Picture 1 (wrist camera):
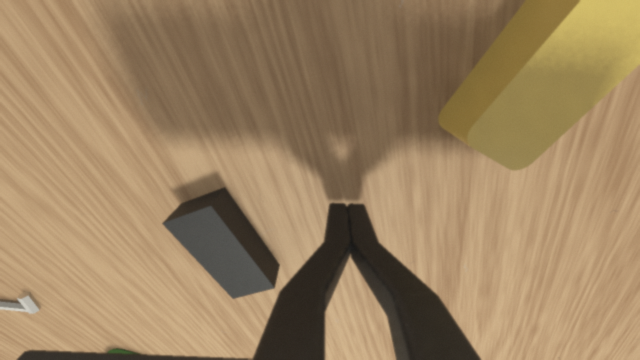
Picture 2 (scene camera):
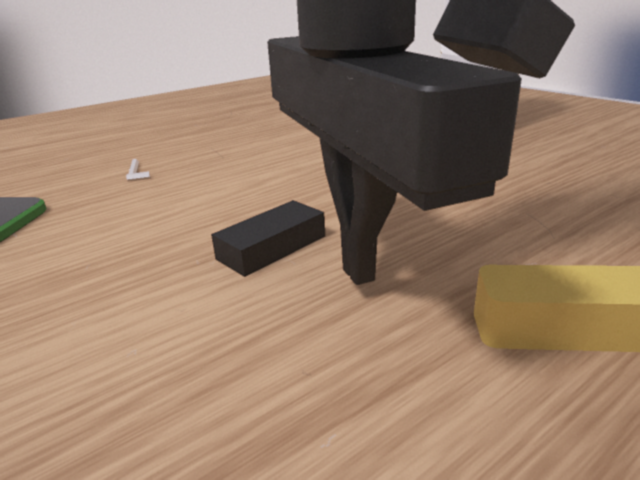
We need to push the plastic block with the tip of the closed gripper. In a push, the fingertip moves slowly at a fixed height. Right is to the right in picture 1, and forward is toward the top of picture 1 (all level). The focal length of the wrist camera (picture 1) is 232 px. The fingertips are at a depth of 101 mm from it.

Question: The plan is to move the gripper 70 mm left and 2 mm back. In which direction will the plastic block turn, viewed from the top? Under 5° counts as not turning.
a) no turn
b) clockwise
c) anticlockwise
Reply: c

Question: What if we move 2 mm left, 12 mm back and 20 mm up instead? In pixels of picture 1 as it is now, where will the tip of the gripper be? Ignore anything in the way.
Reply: (342, 269)
